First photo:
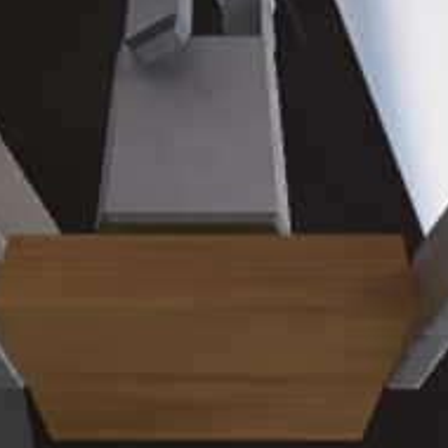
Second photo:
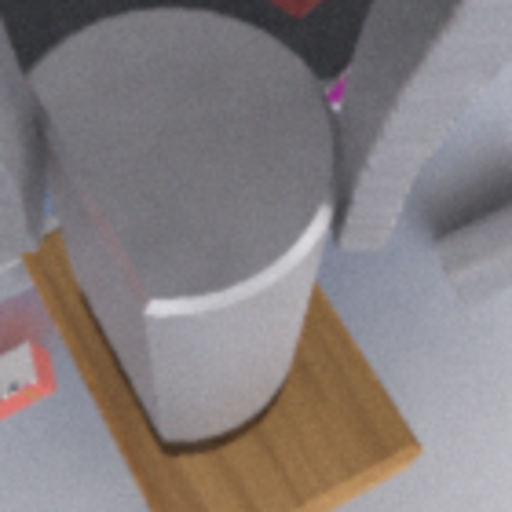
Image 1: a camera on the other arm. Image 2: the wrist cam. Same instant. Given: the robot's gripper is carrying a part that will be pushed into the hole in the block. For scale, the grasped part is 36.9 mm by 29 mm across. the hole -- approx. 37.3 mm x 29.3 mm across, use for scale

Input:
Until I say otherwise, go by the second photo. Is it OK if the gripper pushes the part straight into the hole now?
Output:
Yes. It's lined up and straight, so slide it straight in.
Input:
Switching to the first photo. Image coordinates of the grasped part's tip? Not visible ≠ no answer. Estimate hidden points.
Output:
(192, 260)
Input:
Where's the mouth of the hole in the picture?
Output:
(191, 293)
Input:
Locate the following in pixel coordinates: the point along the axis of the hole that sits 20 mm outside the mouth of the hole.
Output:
(193, 214)
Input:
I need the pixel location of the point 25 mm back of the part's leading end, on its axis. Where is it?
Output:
(194, 170)
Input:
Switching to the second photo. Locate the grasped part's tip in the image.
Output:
(177, 325)
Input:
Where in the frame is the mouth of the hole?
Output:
(177, 342)
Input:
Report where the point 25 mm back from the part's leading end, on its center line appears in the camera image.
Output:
(173, 262)
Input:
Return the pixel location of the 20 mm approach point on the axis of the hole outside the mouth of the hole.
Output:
(174, 298)
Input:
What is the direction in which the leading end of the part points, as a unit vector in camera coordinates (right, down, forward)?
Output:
[0.02, 0.40, 0.92]
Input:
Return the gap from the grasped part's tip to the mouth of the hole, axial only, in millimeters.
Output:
8
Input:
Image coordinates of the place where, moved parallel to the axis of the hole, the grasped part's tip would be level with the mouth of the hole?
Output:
(178, 342)
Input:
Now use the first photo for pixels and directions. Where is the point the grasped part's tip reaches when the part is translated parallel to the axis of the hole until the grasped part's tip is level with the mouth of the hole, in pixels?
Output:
(192, 293)
